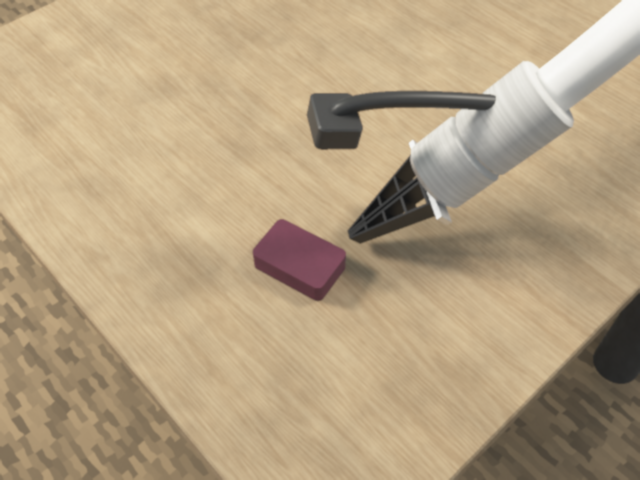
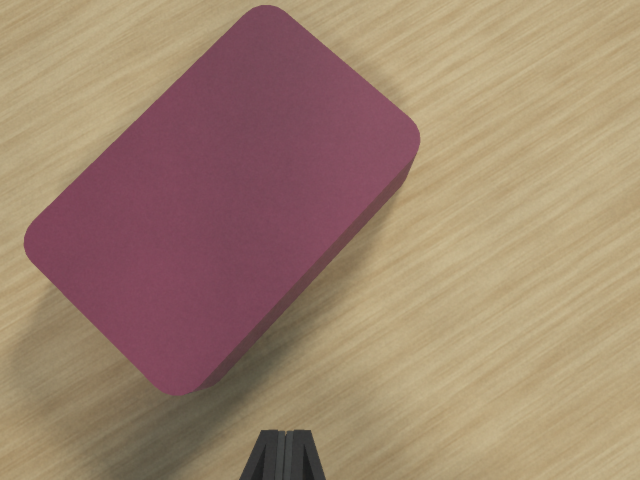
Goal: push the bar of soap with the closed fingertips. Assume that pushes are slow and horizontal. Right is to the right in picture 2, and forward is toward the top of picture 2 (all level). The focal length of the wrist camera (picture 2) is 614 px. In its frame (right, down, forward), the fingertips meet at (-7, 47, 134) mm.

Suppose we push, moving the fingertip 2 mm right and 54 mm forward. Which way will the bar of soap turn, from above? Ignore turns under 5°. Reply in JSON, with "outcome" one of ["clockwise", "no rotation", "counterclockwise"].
{"outcome": "counterclockwise"}
